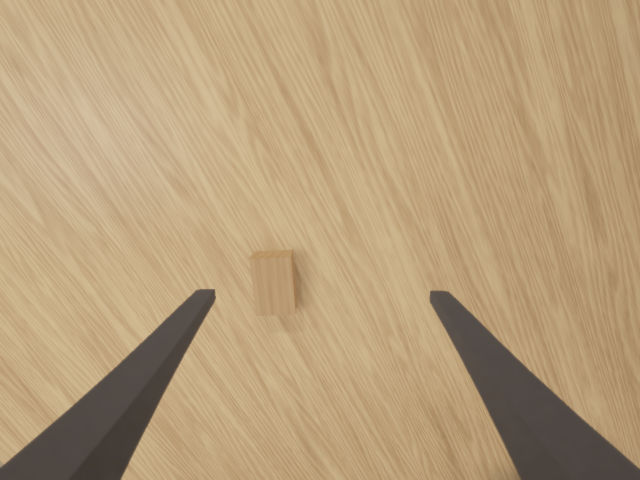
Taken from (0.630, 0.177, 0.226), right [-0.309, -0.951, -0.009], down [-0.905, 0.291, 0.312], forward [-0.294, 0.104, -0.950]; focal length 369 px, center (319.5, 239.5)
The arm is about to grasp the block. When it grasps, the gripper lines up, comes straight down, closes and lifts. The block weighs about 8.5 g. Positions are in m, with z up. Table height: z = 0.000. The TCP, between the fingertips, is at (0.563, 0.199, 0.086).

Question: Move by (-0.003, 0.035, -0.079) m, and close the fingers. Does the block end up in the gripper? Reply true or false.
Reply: true

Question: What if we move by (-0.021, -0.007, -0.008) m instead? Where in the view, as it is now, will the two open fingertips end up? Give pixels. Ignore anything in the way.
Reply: (253, 321) and (451, 323)

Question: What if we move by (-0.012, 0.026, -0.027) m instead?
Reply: (193, 303) and (370, 304)
